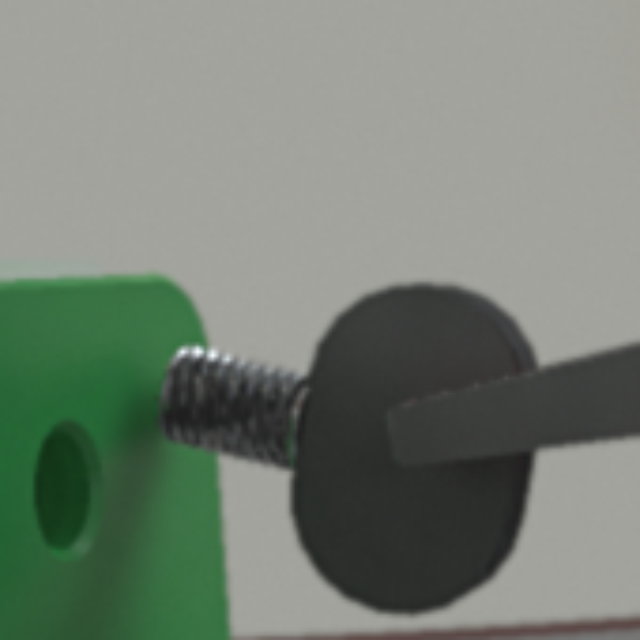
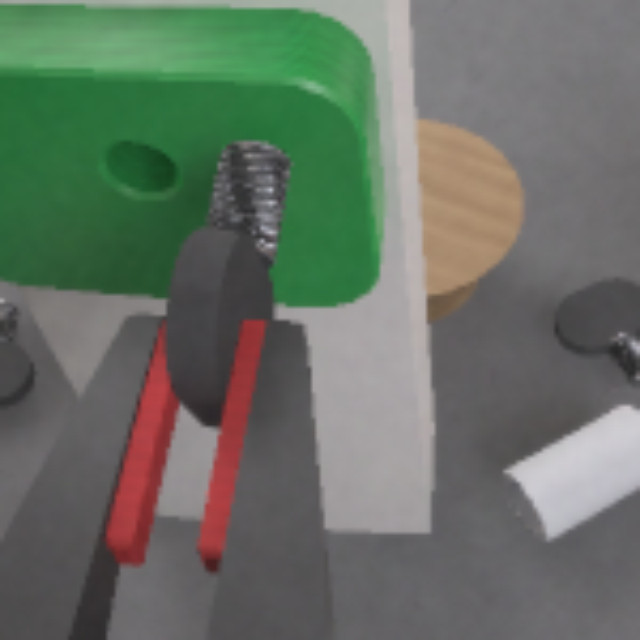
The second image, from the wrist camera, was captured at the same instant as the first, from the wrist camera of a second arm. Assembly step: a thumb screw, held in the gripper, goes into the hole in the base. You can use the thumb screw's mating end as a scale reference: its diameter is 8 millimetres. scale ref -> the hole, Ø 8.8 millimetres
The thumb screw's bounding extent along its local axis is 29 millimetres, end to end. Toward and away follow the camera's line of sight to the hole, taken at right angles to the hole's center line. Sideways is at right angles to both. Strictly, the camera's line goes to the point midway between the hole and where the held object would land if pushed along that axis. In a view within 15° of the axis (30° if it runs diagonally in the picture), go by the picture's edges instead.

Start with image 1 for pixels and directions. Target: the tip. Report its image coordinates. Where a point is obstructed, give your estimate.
(178, 394)
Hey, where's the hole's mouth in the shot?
(69, 490)
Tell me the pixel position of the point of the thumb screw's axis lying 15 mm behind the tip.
(350, 434)
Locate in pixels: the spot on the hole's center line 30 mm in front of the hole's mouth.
(470, 483)
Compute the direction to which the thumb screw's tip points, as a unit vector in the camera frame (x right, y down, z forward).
[-0.88, -0.17, 0.43]
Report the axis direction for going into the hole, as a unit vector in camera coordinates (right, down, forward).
[-0.91, 0.07, 0.41]
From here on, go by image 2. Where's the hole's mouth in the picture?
(139, 172)
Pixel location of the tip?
(256, 156)
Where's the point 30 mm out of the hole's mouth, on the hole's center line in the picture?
(73, 395)
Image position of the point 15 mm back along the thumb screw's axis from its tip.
(233, 284)
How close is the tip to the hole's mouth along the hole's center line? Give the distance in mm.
1.9 mm
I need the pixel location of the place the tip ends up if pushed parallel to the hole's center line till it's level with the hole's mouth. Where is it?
(259, 143)
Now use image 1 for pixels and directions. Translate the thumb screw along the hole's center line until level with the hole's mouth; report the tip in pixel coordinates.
(156, 395)
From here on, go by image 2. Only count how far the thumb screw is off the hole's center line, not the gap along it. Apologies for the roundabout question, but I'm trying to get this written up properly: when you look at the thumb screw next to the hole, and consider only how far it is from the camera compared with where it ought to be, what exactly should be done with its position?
Move it farther from the camera
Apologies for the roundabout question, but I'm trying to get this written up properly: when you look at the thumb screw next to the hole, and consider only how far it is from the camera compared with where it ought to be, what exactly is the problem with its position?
It's too close to the camera
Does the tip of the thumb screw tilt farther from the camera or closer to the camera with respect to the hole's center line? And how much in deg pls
14° closer
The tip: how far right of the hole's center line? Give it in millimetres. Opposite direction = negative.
12.1
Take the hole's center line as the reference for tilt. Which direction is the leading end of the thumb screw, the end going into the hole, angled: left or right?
left
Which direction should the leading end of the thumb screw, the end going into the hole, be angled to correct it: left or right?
right
